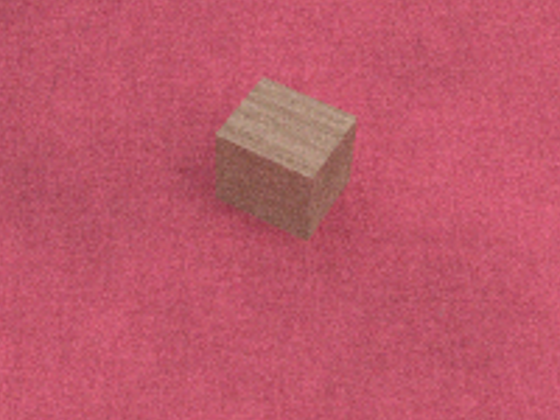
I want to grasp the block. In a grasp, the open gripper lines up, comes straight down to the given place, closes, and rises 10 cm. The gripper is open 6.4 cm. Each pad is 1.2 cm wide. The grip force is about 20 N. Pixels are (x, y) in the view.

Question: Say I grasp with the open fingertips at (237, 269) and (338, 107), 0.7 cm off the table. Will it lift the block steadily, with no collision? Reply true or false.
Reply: true
